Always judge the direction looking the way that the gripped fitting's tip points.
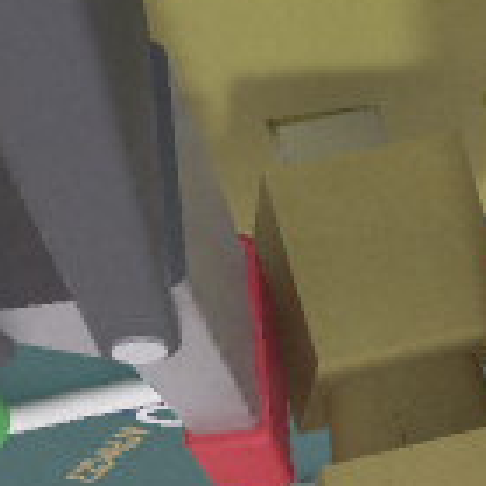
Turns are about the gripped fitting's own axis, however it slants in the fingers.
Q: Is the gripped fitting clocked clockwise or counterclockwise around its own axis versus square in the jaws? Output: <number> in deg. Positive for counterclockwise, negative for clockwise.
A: -14.1
